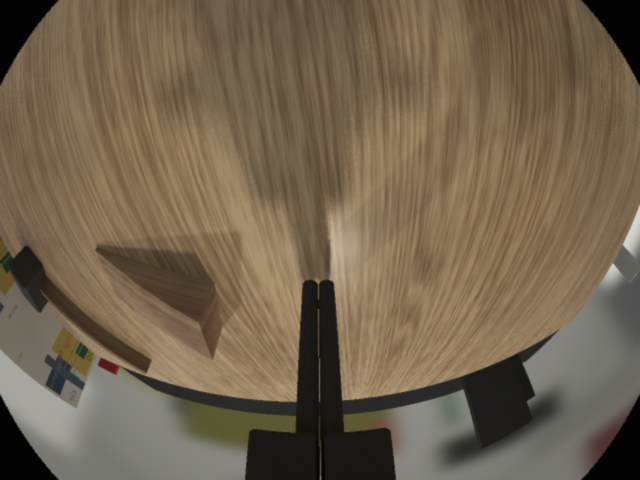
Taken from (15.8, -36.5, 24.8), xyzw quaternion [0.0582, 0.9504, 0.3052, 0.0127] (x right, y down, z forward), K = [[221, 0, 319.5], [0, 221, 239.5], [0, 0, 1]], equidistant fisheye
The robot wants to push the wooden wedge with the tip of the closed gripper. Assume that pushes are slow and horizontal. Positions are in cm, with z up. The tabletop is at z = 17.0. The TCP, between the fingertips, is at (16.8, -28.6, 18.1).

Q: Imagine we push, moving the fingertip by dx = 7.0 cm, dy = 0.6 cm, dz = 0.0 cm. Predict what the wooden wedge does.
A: It slides along with almost no turn.

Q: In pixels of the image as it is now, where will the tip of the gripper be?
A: (197, 307)
